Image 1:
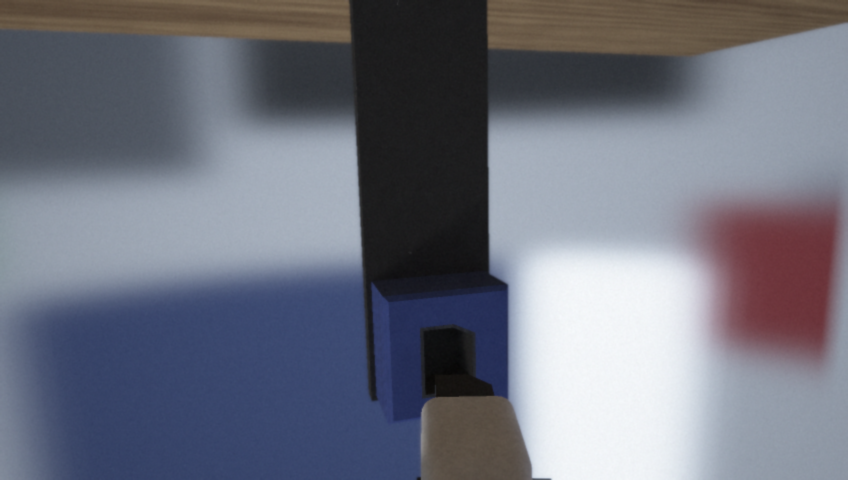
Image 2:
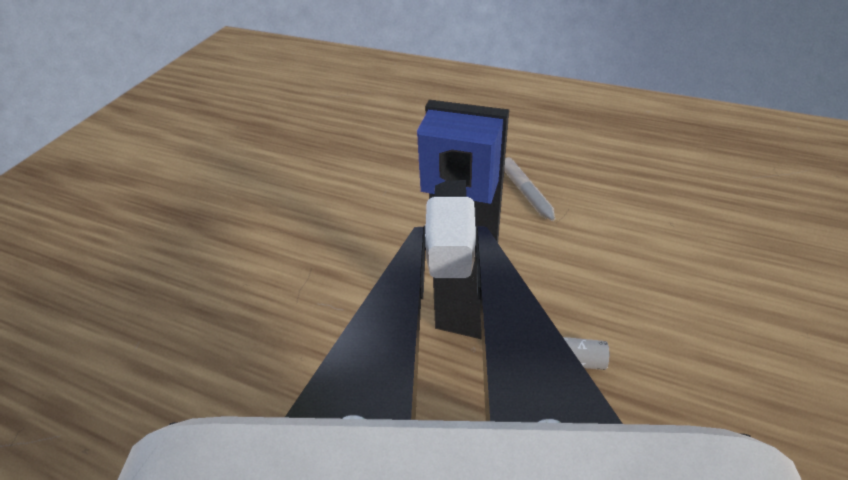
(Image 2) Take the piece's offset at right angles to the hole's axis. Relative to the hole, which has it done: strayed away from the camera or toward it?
toward

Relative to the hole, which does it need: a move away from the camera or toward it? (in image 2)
away

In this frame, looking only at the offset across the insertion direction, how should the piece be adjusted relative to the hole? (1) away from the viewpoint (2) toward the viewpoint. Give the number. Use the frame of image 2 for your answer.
1

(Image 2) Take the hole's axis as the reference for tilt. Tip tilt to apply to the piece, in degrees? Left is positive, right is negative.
-14°

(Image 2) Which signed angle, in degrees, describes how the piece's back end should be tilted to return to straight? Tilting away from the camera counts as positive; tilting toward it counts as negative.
+7°

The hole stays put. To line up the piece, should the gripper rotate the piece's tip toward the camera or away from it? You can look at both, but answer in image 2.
Rotate the tip 7° toward the camera.

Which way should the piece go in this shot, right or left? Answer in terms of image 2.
It should go left.

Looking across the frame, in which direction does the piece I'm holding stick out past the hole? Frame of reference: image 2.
To the right.

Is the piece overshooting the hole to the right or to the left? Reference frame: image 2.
right
